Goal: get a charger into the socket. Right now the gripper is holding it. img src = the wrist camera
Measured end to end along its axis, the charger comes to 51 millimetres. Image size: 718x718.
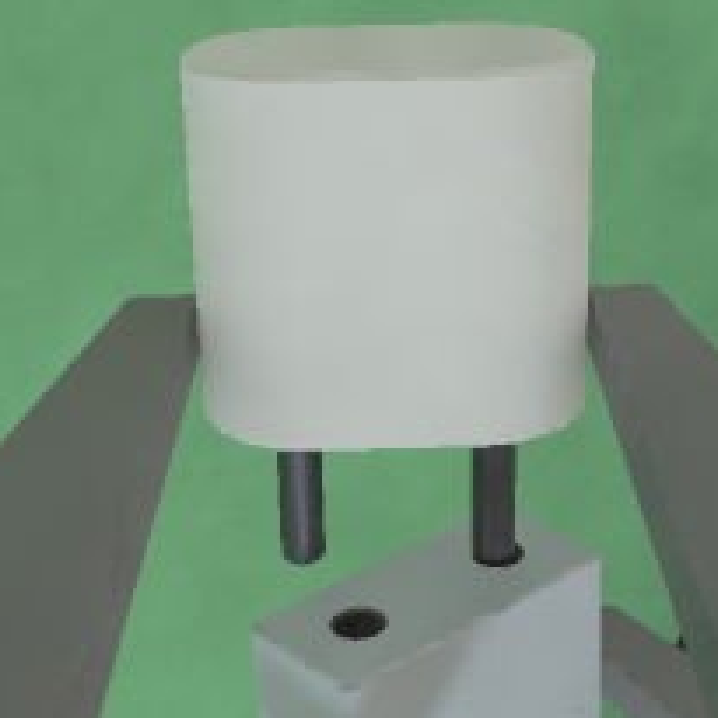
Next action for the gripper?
Twist the charger 40° counterclockwise, as seen from its back end. Move the charger 3 mm right and 2 mm to the far side. Then guide it straight in.
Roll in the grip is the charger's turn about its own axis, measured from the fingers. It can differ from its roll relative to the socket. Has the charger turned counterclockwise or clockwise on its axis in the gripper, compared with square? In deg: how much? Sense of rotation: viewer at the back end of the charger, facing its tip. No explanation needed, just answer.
0°
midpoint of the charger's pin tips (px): (398, 554)
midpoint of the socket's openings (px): (430, 587)
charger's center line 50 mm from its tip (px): (387, 59)
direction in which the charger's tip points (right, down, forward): [0.02, 0.94, 0.34]
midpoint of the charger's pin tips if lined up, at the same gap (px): (428, 542)
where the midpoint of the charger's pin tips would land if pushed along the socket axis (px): (401, 599)
